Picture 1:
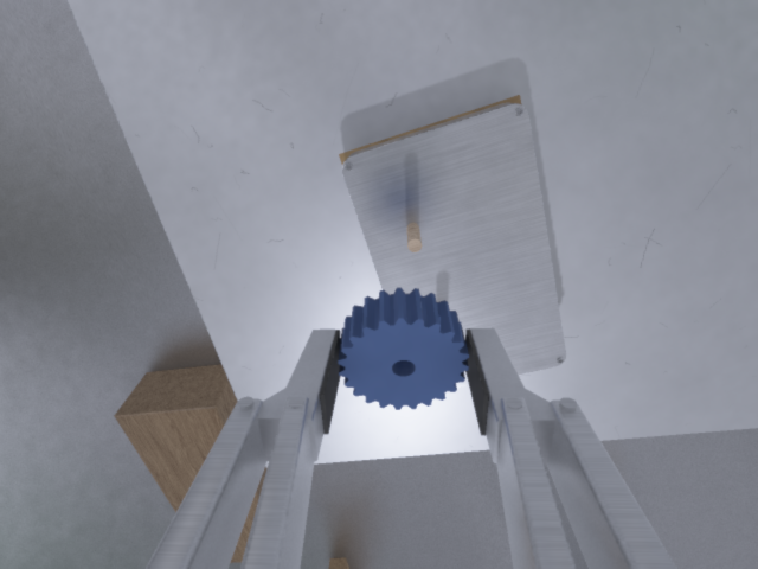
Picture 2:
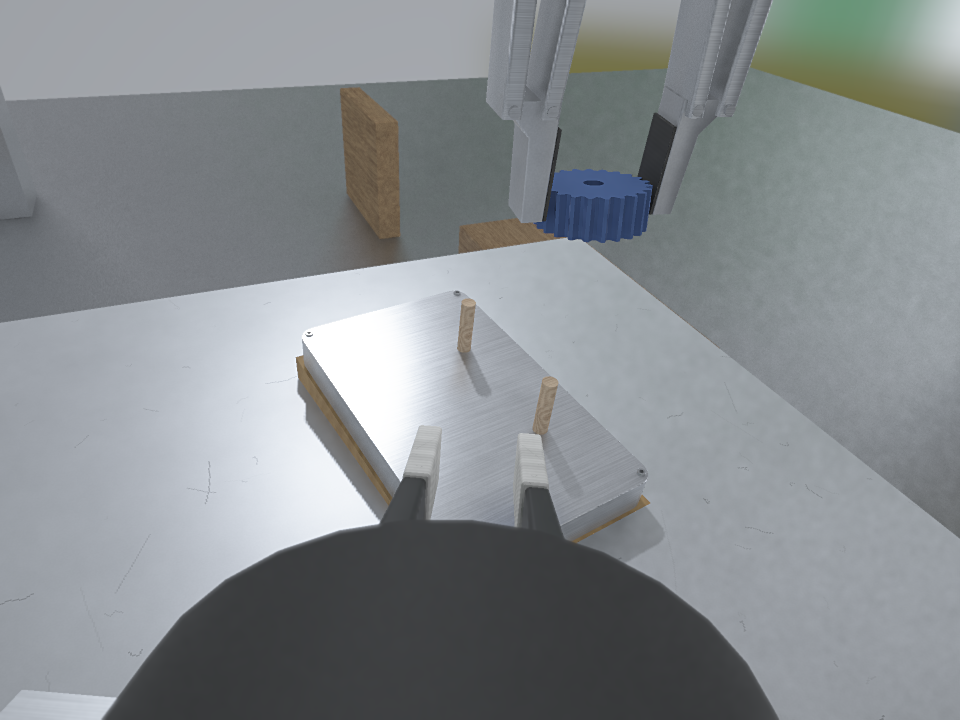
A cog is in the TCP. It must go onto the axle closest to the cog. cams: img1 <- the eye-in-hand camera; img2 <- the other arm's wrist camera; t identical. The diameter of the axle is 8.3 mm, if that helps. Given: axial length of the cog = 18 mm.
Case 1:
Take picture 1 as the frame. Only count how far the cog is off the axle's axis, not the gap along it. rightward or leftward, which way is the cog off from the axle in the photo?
leftward
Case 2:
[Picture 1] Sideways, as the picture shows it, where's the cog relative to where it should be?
Too far left
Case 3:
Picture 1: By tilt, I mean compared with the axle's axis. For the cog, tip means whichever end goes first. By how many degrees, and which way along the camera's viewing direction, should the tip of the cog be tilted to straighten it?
11° away from the camera
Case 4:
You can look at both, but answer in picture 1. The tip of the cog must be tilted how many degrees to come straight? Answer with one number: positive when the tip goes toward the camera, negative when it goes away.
-11°
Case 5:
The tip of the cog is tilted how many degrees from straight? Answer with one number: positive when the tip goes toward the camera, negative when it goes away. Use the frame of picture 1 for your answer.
+11°
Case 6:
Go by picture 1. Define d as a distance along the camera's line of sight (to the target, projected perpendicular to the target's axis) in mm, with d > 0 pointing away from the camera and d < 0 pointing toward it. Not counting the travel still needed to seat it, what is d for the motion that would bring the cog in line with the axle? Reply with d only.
-9.2
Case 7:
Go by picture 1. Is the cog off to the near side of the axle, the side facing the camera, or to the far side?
far
